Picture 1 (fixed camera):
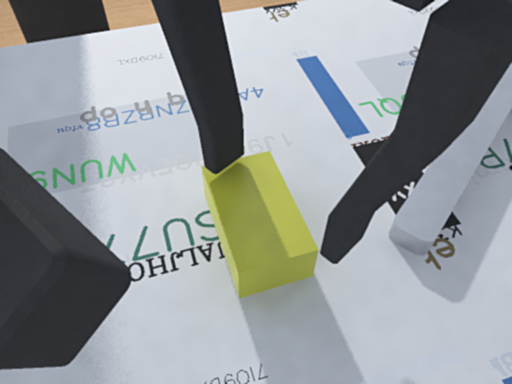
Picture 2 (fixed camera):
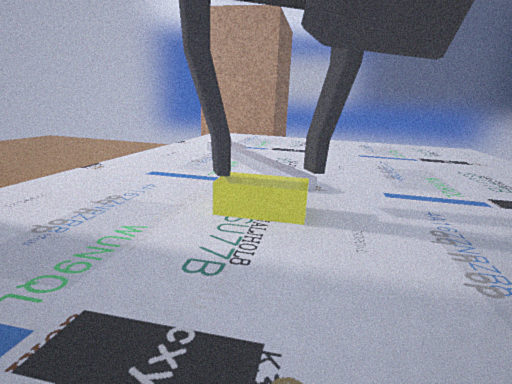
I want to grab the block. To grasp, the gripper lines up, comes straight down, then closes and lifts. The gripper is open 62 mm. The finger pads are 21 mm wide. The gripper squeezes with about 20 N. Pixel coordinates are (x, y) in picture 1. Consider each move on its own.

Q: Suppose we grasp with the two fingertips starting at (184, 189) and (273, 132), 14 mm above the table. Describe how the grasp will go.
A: It slips out as the fingers close.

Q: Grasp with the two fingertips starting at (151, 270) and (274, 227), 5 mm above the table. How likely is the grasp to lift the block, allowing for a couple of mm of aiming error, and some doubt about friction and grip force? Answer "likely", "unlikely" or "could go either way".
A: unlikely

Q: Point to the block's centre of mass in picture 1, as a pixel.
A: (255, 219)

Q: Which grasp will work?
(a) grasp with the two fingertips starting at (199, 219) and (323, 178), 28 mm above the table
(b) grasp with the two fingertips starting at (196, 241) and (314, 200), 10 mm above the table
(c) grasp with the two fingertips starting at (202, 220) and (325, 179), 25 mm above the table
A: (b)

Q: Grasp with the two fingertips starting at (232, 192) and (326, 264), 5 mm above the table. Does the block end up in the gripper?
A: No
